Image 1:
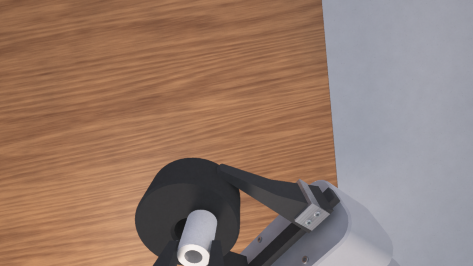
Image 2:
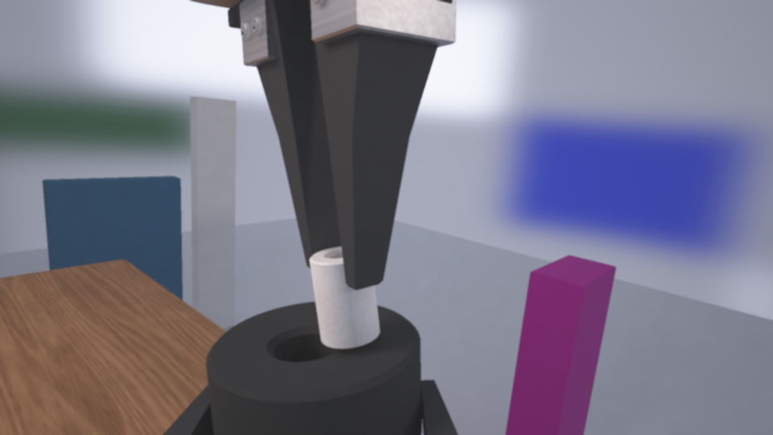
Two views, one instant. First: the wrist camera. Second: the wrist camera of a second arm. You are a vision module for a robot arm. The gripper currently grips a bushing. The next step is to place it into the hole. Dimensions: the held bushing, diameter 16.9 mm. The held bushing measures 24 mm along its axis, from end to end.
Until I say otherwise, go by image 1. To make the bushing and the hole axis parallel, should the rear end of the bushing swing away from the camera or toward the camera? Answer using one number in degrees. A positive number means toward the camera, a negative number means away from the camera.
4.1

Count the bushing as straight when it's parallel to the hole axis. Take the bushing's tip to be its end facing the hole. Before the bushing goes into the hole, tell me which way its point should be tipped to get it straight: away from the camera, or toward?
Away

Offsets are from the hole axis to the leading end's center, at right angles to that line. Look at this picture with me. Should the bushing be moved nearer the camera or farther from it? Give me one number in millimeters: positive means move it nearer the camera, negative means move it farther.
-11.6 mm

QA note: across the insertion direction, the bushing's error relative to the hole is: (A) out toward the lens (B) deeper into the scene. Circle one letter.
A

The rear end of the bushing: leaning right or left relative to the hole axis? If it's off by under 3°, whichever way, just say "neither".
neither
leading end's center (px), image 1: (202, 221)
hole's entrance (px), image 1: (189, 233)
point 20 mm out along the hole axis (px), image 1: (182, 260)
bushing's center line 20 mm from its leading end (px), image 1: (195, 250)
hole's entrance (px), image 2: (306, 342)
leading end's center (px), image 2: (350, 334)
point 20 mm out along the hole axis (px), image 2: (301, 275)
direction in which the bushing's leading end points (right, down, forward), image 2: [0.10, 0.98, 0.19]
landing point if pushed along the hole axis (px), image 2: (350, 341)
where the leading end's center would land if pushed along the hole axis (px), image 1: (202, 219)

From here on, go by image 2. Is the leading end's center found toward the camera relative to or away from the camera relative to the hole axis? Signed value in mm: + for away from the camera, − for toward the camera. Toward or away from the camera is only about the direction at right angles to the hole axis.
-2.3

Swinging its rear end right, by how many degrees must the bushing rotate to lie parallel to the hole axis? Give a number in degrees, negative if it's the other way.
4.3

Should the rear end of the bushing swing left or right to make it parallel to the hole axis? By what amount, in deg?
right, 4.3°
